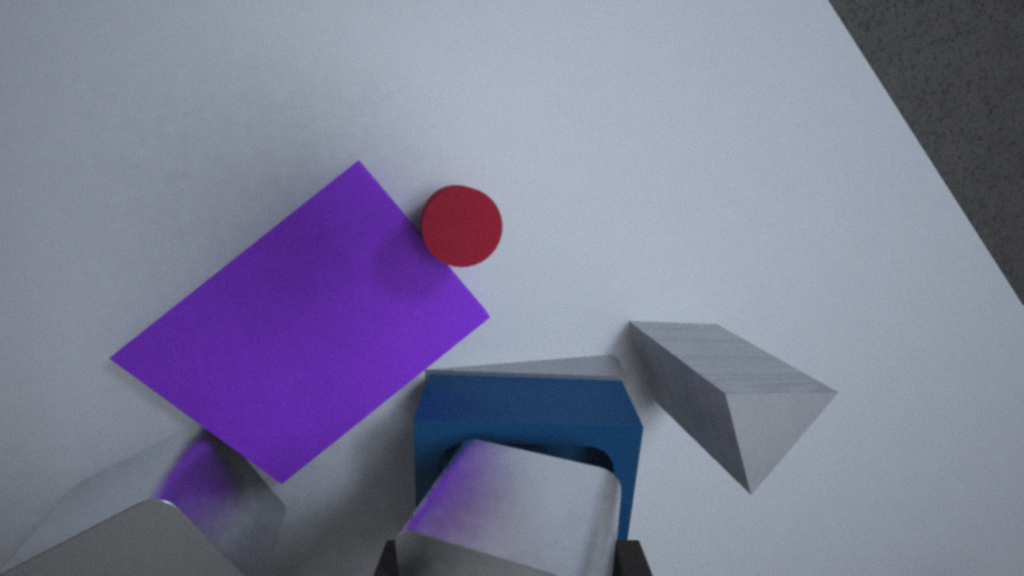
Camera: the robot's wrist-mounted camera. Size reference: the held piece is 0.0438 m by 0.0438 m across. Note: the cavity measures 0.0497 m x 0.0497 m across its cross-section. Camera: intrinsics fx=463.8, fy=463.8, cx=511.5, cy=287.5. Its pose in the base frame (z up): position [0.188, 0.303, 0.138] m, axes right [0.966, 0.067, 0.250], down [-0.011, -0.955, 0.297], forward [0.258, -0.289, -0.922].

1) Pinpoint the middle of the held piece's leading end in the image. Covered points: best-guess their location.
(535, 519)
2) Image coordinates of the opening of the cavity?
(523, 516)
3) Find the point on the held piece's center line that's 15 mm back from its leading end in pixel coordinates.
(517, 565)
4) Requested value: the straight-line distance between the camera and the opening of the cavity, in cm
15.1 cm
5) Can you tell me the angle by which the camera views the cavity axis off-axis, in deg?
43.5°
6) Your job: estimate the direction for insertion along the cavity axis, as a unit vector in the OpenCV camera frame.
[0.00, -0.30, 0.95]
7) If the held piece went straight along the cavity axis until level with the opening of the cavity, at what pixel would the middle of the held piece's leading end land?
(533, 497)
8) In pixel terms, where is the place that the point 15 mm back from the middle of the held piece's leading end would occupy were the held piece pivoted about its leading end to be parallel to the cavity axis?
(538, 567)
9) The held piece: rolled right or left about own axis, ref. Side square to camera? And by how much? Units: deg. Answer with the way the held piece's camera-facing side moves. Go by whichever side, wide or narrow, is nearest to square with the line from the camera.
left, 15.2°
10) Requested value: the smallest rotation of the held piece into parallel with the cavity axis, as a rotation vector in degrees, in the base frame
[-3, 19, -1]
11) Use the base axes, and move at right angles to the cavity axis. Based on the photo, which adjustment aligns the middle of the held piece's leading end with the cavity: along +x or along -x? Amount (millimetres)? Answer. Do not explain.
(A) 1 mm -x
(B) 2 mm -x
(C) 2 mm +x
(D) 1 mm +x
B
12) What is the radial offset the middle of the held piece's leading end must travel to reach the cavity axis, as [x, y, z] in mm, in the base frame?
[-2.4, -6.9, -0.7]
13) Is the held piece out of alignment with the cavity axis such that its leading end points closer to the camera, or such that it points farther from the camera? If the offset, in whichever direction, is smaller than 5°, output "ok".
ok
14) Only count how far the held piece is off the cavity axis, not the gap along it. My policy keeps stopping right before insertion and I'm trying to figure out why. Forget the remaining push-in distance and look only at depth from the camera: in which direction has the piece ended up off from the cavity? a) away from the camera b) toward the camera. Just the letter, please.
b
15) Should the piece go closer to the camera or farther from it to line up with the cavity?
Farther
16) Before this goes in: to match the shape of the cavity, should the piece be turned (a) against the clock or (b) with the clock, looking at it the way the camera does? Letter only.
b
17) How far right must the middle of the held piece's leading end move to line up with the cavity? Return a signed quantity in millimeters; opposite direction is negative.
-3
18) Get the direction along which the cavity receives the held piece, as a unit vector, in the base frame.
[0.25, 0.01, -0.97]
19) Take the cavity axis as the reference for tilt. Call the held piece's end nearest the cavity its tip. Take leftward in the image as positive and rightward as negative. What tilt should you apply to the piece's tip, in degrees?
19.6°
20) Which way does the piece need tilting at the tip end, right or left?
Left
